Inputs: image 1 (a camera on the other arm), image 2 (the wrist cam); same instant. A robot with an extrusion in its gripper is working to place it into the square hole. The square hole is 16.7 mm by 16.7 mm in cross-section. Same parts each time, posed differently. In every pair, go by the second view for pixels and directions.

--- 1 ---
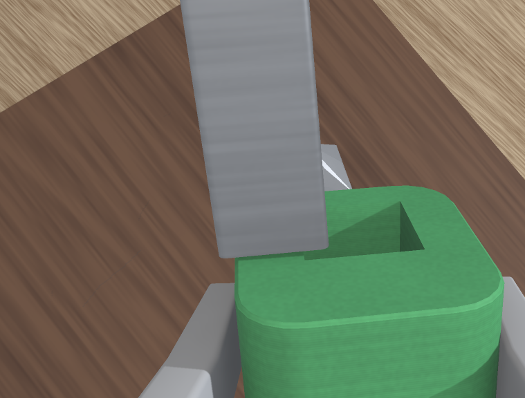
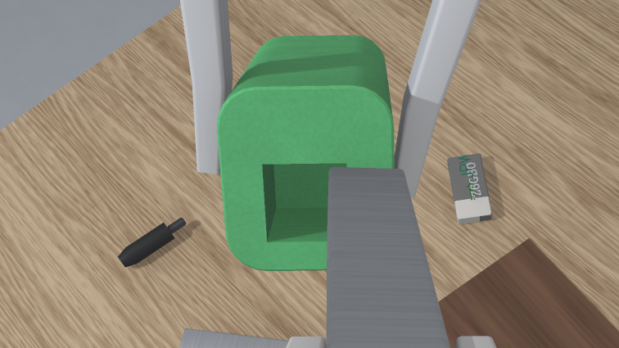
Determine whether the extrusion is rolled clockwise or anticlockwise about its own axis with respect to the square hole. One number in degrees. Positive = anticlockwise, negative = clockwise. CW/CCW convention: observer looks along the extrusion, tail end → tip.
-3.3
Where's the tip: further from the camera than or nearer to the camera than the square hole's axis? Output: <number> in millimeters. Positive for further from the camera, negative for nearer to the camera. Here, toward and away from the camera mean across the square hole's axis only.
-1.5
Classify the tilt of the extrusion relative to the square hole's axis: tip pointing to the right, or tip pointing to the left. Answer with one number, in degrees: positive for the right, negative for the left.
-2.1

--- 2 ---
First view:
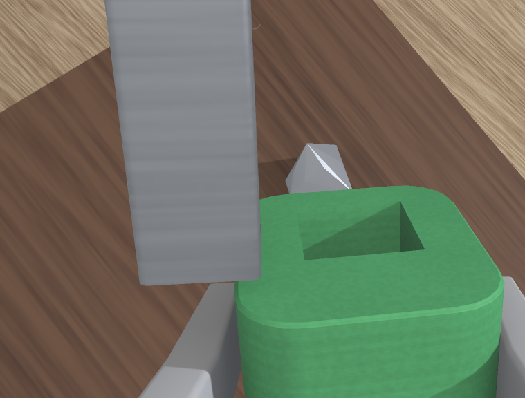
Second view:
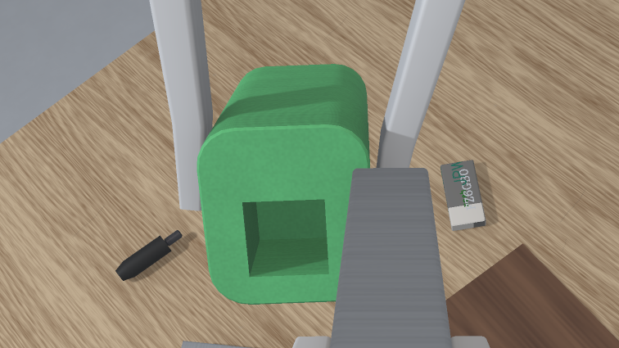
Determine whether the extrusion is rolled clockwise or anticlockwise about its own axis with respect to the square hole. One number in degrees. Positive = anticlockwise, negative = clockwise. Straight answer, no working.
-1.3
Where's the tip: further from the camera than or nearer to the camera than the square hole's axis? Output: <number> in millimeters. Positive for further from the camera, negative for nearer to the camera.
-9.8
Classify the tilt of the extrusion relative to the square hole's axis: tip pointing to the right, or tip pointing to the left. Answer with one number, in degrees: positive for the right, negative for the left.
2.0
